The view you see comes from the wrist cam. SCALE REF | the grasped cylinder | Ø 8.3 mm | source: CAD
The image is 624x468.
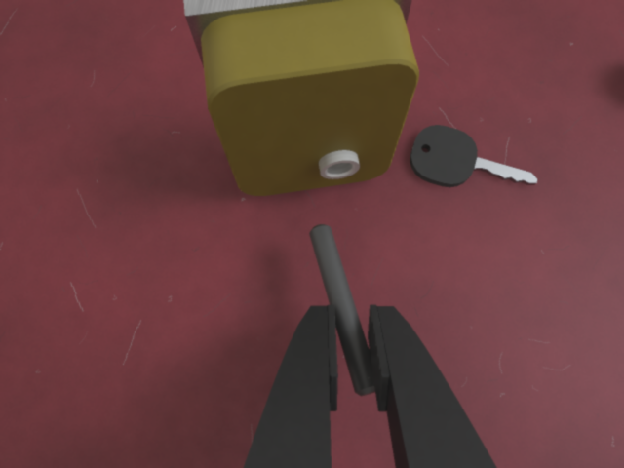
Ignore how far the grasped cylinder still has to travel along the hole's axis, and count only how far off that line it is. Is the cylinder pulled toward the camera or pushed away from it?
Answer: pushed
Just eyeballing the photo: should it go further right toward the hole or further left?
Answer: It should go further right.
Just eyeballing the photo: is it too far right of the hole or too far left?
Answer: It's too far left.
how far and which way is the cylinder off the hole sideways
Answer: 11.5 mm left
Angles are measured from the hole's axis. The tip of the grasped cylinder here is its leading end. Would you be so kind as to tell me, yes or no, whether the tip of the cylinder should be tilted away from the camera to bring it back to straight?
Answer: No
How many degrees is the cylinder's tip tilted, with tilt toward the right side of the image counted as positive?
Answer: -6°
